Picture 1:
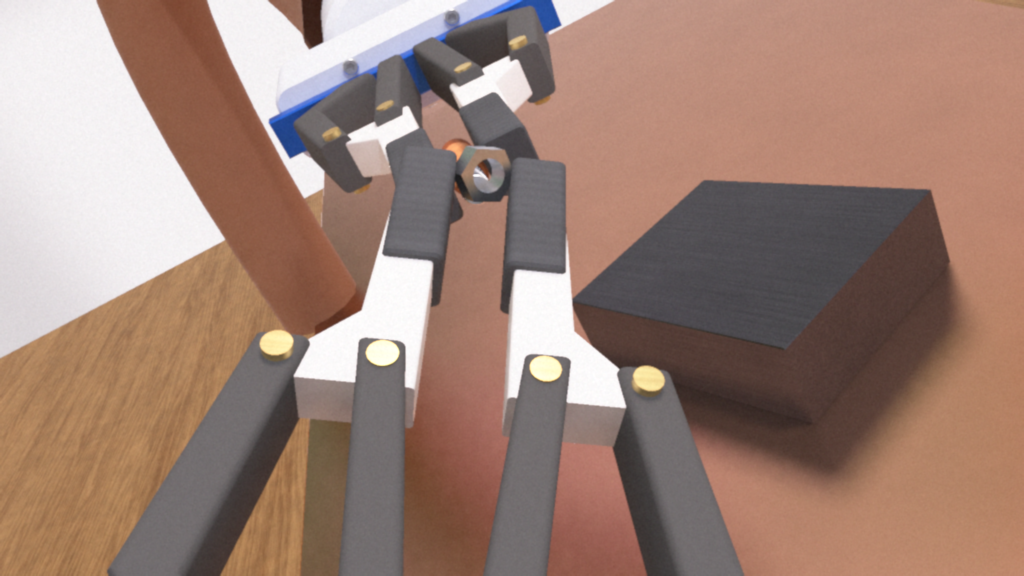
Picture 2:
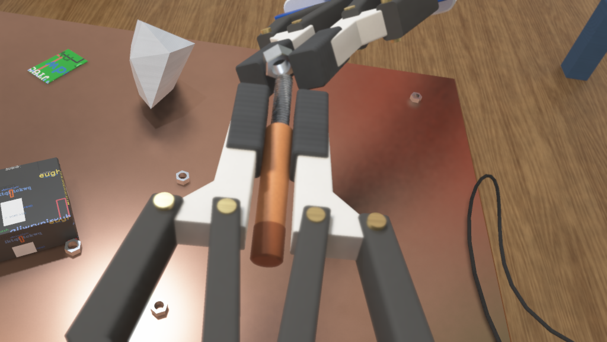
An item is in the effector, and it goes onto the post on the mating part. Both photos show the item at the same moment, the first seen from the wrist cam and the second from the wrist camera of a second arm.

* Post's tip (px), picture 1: (476, 190)
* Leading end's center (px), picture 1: (477, 172)
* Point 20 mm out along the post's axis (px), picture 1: (485, 206)
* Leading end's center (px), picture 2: (280, 67)
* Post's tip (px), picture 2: (284, 79)
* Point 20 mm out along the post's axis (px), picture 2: (288, 35)
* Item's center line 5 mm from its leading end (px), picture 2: (277, 58)
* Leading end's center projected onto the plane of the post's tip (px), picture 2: (280, 72)
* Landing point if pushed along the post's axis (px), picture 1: (476, 170)
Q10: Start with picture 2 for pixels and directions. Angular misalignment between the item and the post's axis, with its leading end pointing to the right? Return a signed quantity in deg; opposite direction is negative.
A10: 18
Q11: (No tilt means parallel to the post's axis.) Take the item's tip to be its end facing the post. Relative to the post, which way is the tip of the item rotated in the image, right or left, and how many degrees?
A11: Right, 18 degrees
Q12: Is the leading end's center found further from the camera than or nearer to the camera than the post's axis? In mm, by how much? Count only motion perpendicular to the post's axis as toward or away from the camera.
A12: Nearer, 3.3 mm
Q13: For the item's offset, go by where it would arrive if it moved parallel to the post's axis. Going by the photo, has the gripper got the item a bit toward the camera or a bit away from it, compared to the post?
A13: A bit toward the camera, 3.3 mm.
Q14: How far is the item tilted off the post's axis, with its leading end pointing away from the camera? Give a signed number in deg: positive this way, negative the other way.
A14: -11
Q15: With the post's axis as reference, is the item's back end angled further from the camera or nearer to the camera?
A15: Further
